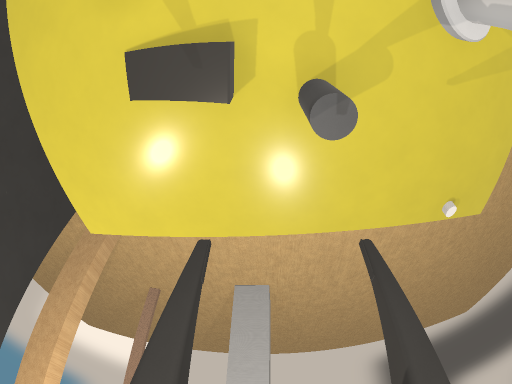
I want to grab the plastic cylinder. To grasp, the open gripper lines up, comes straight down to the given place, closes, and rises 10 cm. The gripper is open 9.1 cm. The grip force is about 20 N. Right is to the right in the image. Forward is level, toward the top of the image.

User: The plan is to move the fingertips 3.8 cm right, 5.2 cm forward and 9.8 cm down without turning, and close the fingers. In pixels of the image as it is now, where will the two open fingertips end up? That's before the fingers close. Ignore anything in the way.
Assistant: (273, 105) and (374, 112)

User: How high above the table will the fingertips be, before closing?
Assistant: 3.8 cm

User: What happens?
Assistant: It's held firmly, and lifts cleanly.

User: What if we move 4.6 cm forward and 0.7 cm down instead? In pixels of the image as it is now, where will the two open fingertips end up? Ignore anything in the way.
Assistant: (202, 169) and (380, 172)

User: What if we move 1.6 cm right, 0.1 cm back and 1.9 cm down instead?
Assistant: (240, 221) and (371, 220)

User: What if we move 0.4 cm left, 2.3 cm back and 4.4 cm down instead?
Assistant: (218, 218) and (331, 219)

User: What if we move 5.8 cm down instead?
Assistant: (223, 184) and (338, 186)

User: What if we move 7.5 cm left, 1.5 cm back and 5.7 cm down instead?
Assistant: (143, 198) and (244, 200)

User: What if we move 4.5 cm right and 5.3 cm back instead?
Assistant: (279, 287) and (386, 279)

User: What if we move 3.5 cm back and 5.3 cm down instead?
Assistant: (226, 221) and (330, 221)

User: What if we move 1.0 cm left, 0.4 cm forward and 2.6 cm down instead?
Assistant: (202, 207) and (337, 209)
